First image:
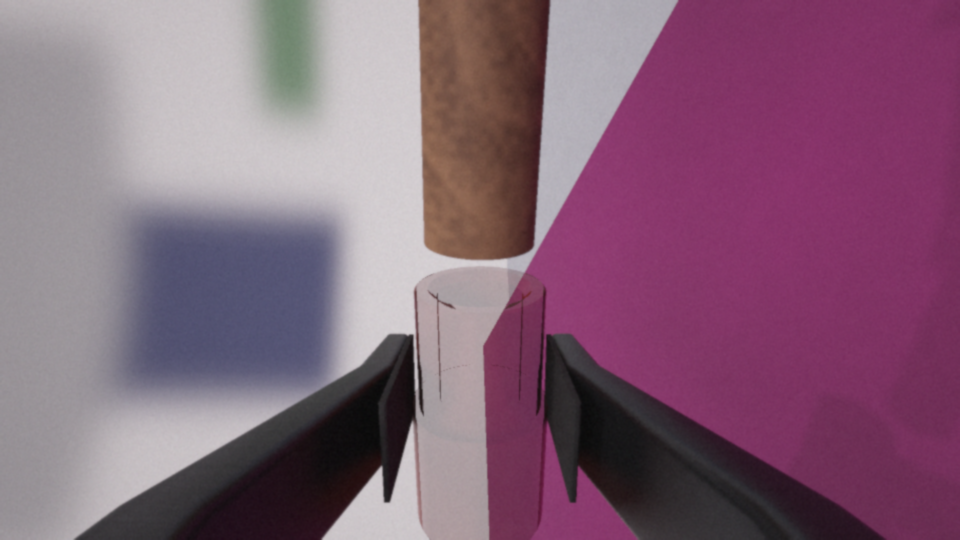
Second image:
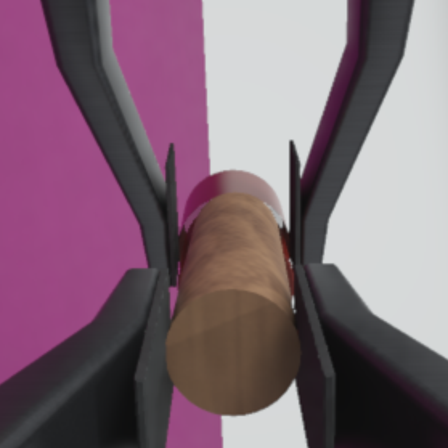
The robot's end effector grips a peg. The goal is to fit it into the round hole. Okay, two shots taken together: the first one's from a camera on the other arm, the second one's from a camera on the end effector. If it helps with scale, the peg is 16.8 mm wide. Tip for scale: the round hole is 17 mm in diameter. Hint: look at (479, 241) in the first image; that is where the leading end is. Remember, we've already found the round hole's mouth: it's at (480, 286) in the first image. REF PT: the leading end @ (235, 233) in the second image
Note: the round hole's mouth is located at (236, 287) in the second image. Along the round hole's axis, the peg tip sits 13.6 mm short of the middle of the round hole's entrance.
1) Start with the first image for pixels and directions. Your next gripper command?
Tilt the peg's tail end 2.3 degrees away from the camera, pivoting on its leading end. Shift the peg 16.5 mm away from the camera. Then guide it straight in.
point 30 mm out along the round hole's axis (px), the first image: (480, 125)
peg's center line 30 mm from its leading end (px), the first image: (483, 19)
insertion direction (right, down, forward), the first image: [0.00, 0.95, 0.32]
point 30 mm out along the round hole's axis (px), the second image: (238, 348)
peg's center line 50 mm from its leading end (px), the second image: (233, 333)
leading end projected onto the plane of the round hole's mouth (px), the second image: (234, 214)
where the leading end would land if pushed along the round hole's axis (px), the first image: (479, 323)
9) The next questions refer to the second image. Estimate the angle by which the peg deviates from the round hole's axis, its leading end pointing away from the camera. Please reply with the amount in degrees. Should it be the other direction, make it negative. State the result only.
2.3
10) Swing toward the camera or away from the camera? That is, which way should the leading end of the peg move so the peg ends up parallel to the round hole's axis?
toward
